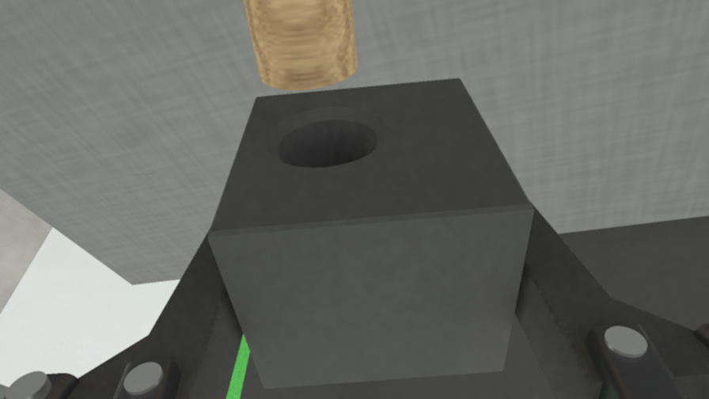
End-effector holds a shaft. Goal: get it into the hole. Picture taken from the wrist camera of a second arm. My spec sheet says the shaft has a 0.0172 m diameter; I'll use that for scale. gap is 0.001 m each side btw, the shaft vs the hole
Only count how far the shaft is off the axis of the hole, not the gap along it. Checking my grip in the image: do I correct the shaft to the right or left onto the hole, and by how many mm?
Right, 1.5 mm

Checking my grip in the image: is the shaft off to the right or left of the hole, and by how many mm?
Left, 1.5 mm

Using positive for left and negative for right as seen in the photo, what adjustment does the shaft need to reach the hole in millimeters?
-1.5 mm

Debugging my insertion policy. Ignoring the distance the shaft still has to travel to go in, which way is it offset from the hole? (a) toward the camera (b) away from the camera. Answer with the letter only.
b

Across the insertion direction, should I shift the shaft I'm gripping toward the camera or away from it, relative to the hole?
I should shift it toward the camera.

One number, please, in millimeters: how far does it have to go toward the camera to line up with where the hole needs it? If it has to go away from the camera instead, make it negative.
+2.1 mm
